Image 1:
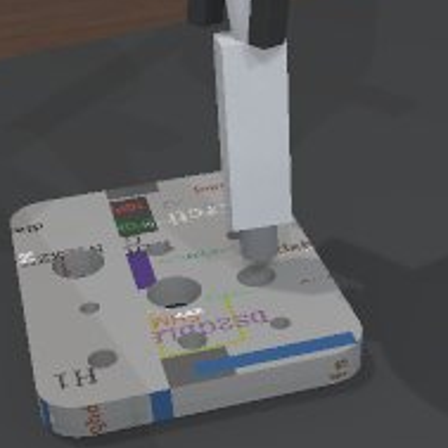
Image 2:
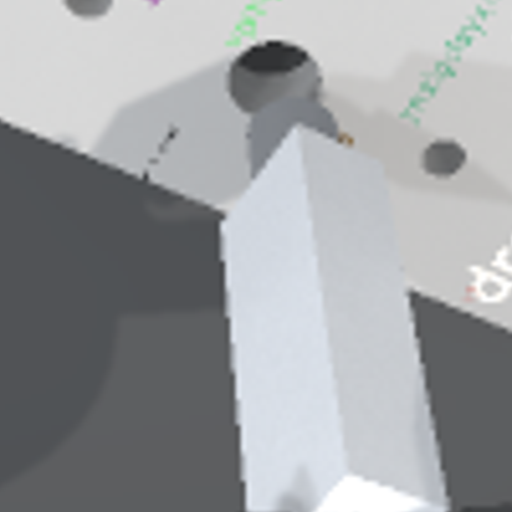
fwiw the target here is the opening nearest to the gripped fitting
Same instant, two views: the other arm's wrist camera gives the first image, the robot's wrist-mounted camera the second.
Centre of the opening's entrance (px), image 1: [256, 276]
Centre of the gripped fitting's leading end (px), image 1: [259, 253]
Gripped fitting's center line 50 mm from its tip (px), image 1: [249, 49]
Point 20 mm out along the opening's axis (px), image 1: [252, 202]
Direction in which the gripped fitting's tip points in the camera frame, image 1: [0.05, 0.86, 0.52]
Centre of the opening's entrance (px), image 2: [274, 81]
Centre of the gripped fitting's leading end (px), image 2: [292, 132]
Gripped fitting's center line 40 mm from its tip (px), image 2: [333, 426]
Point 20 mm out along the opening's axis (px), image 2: [285, 206]
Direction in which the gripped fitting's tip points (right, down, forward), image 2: [-0.15, -0.72, 0.68]
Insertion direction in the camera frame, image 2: [-0.12, -0.70, 0.71]
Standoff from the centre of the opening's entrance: 0.0045 m
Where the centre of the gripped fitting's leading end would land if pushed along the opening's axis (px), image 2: [289, 105]
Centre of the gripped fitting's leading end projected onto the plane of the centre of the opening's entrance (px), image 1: [260, 268]
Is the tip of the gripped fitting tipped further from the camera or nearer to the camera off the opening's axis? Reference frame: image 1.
Nearer
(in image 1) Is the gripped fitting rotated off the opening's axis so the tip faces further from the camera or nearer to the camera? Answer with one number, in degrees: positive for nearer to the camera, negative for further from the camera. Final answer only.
3
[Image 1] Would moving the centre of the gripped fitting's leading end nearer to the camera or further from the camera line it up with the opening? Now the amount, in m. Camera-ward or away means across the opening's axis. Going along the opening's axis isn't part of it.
Nearer, 0.0030 m
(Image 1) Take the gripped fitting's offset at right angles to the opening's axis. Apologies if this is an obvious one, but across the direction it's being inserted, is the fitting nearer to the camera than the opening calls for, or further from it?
further
